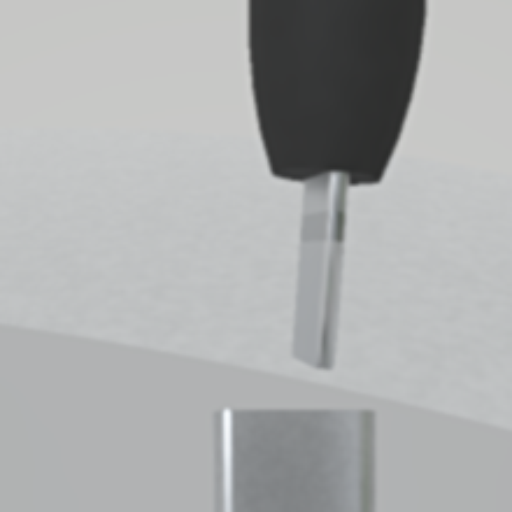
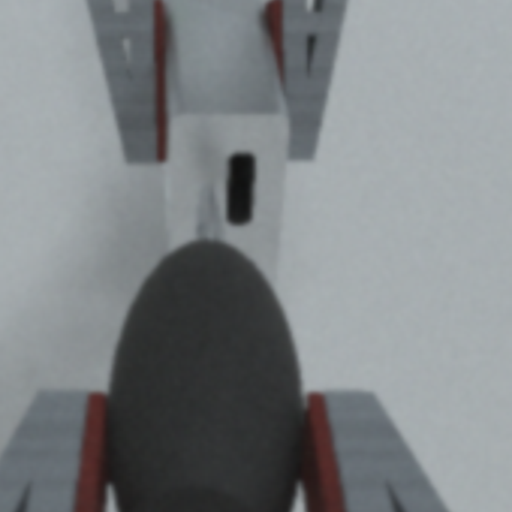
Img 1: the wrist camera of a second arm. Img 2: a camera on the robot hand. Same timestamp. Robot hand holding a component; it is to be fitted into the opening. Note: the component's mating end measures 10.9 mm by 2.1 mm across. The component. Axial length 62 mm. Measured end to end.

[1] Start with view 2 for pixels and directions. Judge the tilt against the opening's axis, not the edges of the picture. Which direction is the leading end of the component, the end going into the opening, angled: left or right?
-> right
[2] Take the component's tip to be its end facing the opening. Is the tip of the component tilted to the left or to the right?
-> The tip is tilted to the right.
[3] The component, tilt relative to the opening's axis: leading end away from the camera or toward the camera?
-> Away
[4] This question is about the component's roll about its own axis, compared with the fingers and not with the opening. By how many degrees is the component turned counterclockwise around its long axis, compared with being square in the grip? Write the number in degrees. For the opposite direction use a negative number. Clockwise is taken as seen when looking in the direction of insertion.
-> 13
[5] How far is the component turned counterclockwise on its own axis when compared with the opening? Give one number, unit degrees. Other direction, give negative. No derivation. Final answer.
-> 13
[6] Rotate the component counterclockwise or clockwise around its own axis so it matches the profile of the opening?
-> Clockwise
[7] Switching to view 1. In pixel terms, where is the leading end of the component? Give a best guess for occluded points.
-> [311, 362]
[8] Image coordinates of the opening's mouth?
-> [275, 418]
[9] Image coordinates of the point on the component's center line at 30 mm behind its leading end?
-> [331, 87]
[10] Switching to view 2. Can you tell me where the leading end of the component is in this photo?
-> [214, 218]
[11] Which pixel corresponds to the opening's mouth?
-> [240, 189]
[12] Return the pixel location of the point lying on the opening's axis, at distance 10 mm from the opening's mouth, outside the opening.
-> [246, 237]
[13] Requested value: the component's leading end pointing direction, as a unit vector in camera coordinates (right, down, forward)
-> [0.06, -0.62, 0.78]
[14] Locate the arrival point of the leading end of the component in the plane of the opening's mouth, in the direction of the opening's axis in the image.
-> [211, 190]
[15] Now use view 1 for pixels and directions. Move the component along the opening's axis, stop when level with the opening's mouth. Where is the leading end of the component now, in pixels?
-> [312, 418]
